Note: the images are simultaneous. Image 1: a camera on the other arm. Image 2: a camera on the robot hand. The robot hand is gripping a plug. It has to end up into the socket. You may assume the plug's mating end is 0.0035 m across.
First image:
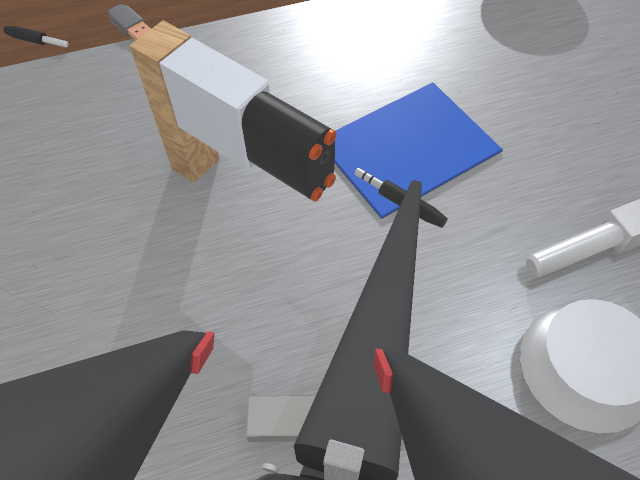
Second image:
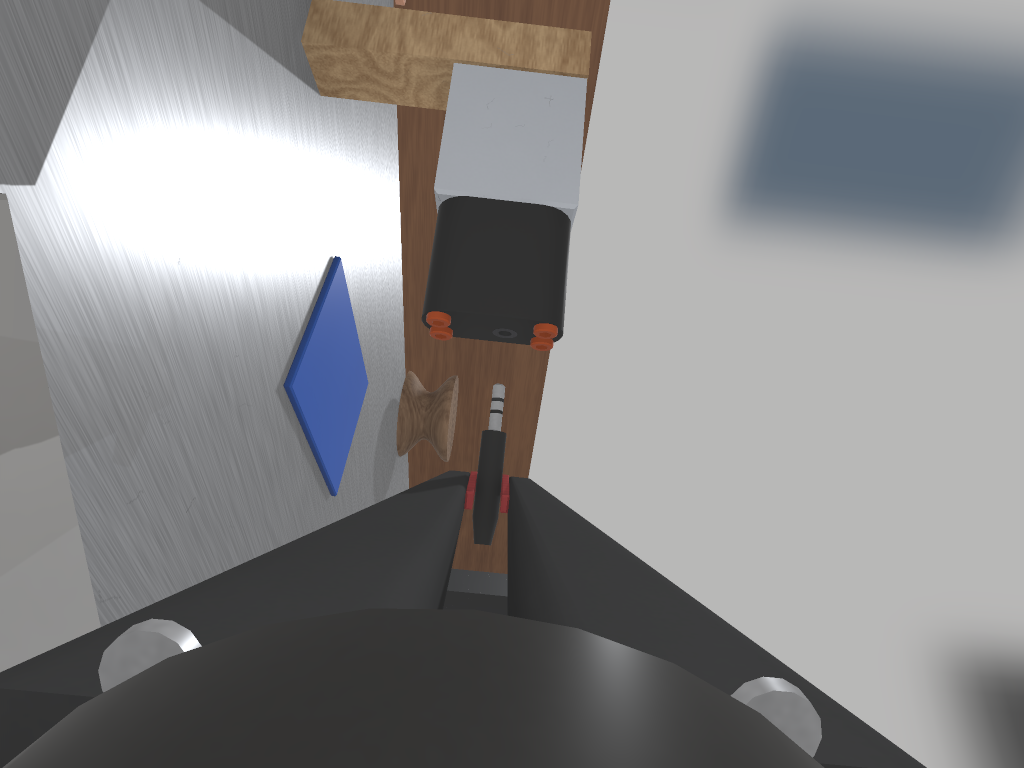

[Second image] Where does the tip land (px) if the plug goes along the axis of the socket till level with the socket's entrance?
[504, 336]
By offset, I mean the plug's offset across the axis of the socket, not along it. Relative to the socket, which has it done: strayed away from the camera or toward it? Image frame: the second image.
away
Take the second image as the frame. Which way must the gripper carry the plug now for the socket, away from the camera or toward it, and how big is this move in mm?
Toward the camera, 2.3 mm.
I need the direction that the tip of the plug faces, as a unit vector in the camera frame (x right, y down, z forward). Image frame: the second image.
[0.09, -0.95, 0.29]
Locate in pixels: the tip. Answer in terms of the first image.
[355, 170]
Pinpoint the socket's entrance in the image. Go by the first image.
[324, 157]
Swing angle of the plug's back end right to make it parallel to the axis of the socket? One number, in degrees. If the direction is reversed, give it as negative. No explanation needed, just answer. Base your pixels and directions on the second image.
0
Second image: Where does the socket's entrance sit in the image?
[504, 333]
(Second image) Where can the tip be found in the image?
[499, 384]
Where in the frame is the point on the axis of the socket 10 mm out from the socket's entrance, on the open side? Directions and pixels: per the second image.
[501, 365]
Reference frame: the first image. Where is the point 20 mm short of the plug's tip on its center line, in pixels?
[395, 193]
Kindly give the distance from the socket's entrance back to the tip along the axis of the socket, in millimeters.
15.0
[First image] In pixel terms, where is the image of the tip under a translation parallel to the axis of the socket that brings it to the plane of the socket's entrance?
[327, 154]
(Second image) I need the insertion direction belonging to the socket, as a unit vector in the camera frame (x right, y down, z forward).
[0.09, -0.95, 0.29]
